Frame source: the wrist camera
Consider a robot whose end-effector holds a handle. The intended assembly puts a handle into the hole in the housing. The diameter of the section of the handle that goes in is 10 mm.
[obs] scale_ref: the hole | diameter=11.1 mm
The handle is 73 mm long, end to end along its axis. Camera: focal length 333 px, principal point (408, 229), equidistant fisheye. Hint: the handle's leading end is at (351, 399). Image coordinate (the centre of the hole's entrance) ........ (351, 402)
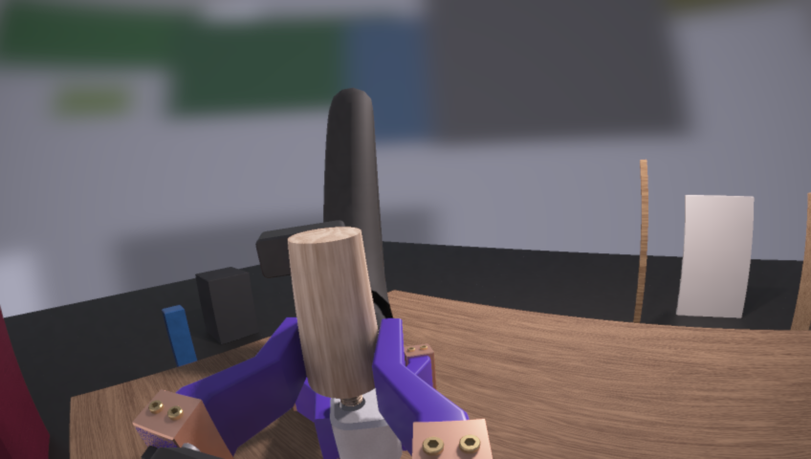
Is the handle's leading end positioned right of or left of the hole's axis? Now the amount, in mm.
Right, 0.1 mm
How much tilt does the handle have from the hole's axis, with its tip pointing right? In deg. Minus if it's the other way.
1
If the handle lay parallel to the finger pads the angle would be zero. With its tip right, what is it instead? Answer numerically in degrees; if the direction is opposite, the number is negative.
2
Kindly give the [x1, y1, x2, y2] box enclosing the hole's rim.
[339, 395, 364, 410]
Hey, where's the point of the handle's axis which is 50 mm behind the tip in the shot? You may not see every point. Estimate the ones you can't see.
(332, 295)
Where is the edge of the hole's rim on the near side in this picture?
(353, 410)
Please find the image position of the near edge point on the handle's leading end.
(352, 406)
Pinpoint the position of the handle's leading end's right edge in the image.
(362, 398)
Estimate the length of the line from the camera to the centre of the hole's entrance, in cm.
15.1 cm
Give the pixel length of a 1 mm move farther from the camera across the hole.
1.4
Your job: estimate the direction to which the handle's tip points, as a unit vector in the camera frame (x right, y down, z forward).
[0.07, 0.98, 0.19]
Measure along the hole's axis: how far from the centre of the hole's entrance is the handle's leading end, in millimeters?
1.2 mm
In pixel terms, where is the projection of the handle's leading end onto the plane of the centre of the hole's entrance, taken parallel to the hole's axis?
(352, 401)
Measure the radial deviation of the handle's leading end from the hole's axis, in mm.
0.5 mm
